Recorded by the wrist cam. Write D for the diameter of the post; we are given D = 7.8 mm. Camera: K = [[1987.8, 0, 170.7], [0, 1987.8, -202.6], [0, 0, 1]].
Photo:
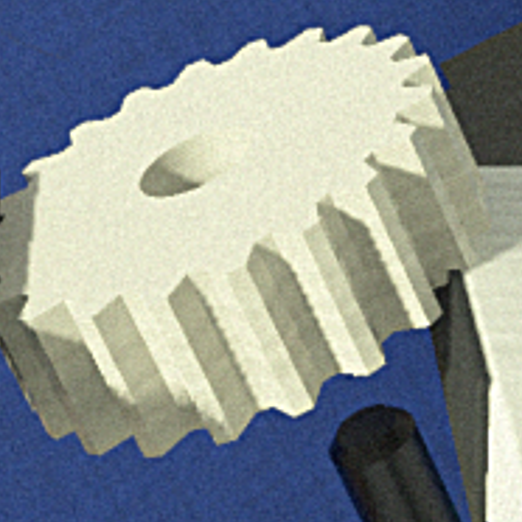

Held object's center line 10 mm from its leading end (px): (207, 187)
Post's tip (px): (366, 425)
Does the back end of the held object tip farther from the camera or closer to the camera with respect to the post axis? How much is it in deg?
Closer, 0.3°
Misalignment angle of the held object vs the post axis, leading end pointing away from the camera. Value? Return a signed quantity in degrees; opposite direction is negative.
0.3
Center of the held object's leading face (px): (256, 287)
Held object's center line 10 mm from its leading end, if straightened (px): (207, 186)
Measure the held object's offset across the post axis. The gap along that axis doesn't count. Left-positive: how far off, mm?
3 mm
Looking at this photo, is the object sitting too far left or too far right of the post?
It's sitting too far left.
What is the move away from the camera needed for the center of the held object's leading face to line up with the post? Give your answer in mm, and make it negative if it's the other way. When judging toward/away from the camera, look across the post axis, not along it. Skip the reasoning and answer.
-2
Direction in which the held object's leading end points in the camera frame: [0.41, 0.88, 0.23]
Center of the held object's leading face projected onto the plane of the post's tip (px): (325, 430)
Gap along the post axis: 15 mm
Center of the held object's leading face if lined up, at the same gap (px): (297, 281)
